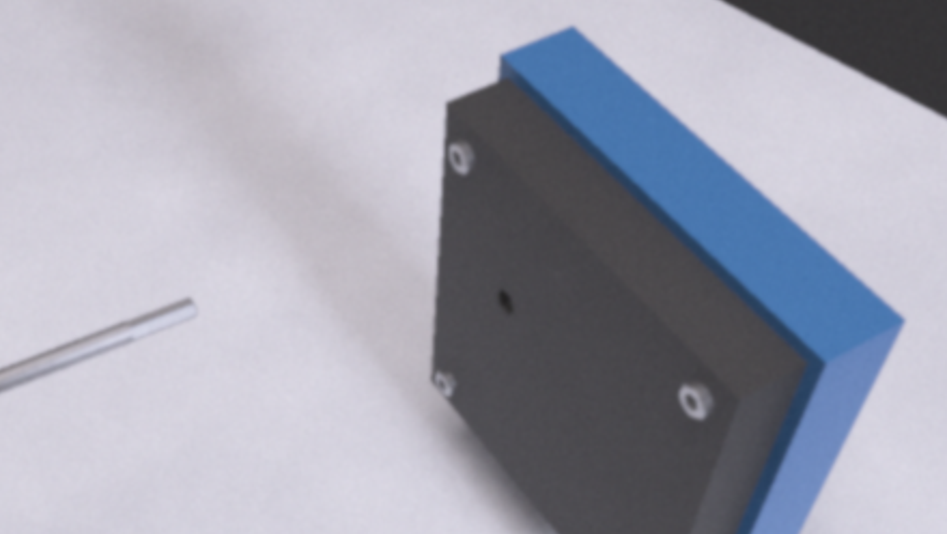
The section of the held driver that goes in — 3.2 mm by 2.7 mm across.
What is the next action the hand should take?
Tilt the held driver's rear end 2 degrees toward the bottom of the picture, pivoting on its tip. Move the held driver 17.8 mm toward the bottom of the picture and 8.4 mm nearer to the camera. Then push it straight in.
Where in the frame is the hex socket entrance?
[504, 301]
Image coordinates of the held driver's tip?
[193, 306]
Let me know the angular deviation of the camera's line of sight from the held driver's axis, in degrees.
77 degrees
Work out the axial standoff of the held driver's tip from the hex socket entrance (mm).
41.2 mm
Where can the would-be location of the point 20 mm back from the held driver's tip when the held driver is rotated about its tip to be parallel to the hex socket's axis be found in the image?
[63, 362]
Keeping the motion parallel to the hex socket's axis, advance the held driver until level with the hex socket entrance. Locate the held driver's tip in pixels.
[435, 202]
